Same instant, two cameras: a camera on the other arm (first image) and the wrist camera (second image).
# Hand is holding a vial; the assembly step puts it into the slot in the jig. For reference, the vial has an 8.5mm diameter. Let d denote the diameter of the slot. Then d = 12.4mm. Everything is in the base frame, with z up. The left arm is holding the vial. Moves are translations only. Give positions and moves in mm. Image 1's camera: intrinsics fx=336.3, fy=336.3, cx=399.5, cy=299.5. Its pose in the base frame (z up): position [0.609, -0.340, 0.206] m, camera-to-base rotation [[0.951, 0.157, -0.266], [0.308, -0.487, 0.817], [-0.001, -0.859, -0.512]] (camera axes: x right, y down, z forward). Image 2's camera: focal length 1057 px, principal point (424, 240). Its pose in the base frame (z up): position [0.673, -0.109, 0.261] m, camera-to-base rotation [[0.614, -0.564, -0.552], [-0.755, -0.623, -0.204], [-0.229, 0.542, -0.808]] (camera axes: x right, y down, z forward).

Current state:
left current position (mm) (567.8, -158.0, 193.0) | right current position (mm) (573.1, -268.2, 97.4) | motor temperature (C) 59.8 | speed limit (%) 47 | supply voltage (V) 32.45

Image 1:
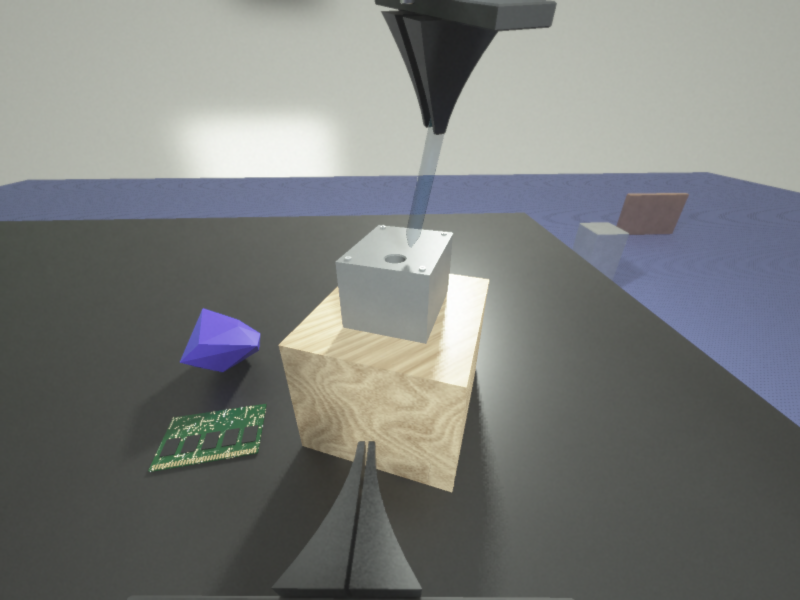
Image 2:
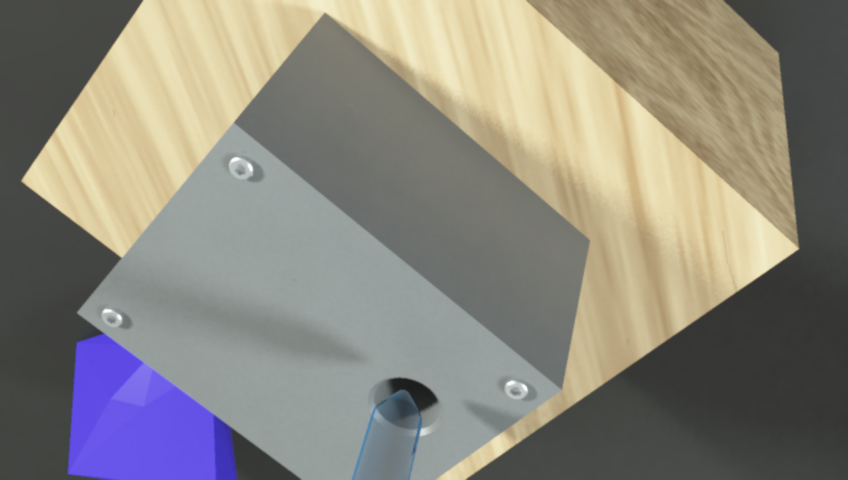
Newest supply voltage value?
32.45 V
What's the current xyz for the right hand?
(573.1, -268.2, 97.4)
